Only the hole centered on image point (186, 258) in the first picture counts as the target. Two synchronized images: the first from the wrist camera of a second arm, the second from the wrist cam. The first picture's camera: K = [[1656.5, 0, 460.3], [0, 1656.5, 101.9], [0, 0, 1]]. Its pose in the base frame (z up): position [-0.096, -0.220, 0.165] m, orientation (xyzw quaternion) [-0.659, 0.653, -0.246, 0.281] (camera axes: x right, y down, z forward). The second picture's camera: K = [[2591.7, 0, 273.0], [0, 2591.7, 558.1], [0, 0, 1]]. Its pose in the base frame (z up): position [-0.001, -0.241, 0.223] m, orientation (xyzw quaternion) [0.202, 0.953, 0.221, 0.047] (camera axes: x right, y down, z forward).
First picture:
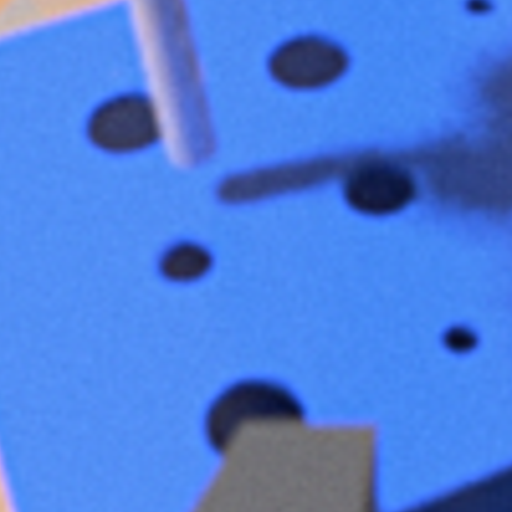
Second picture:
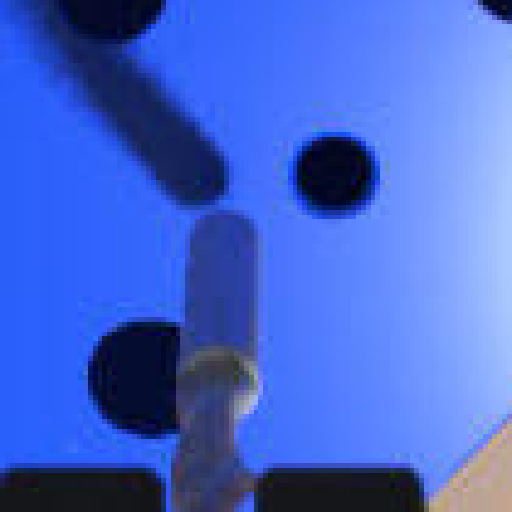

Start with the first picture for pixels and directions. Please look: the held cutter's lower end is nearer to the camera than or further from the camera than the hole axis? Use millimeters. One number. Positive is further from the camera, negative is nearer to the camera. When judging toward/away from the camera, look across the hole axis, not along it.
8.5

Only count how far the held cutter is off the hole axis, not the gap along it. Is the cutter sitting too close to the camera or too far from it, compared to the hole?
Too far

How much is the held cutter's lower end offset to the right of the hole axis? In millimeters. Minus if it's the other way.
3.7

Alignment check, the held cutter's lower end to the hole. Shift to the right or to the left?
left

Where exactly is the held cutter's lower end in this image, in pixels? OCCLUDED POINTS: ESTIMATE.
(194, 152)

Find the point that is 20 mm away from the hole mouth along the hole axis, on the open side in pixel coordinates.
(155, 139)

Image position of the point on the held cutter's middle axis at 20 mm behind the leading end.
(164, 25)

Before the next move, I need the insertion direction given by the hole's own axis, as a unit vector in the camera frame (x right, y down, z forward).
[0.04, 0.69, 0.72]

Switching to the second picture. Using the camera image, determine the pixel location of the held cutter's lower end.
(224, 241)

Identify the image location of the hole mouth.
(334, 175)

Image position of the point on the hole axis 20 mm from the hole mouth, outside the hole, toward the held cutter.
(339, 258)

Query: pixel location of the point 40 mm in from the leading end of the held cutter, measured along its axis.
(216, 441)

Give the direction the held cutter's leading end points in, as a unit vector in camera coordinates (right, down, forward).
[0.00, -0.44, 0.90]

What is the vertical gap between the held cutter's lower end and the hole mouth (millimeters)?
7.7 mm

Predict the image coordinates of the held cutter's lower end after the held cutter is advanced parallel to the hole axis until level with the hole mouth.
(226, 210)

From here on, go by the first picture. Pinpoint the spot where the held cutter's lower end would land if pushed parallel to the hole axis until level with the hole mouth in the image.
(205, 196)
